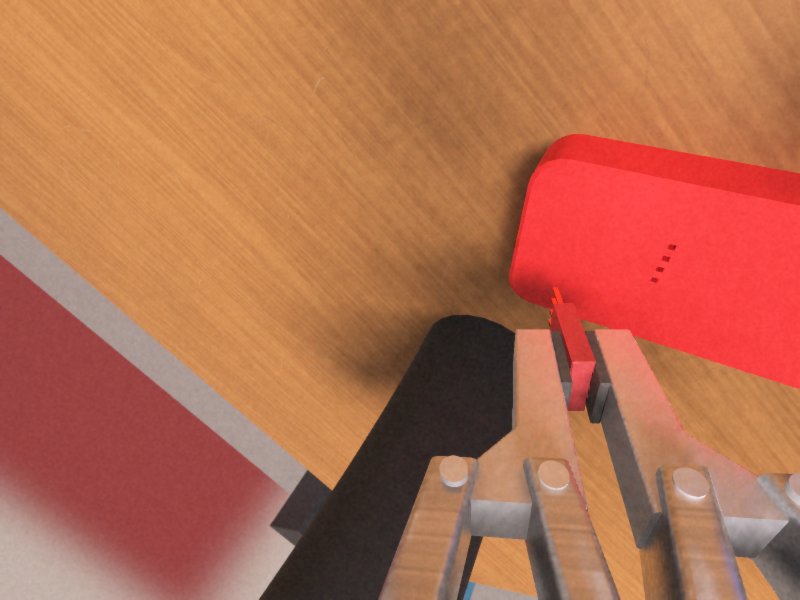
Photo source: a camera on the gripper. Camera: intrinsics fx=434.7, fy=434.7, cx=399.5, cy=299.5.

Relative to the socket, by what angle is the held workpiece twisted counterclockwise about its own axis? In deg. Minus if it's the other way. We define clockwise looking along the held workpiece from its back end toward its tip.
7
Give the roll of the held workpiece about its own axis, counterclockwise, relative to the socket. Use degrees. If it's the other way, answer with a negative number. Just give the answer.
7
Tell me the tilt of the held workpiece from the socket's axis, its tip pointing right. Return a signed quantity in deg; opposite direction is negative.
-23
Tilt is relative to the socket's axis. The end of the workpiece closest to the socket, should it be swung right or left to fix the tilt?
It should be swung right.
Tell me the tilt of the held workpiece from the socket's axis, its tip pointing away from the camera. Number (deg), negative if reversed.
6
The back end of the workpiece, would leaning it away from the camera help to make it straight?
Yes
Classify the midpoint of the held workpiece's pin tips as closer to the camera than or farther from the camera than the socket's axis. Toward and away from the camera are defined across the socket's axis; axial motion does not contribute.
Farther
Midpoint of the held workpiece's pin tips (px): (552,305)
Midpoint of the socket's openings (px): (662,264)
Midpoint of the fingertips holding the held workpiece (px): (568,349)
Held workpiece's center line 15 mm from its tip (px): (565,345)
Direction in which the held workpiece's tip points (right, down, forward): [0.09, -0.60, 0.79]
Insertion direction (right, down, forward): [0.46, -0.63, 0.62]
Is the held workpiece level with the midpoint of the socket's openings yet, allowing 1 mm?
No
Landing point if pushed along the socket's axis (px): (565,271)
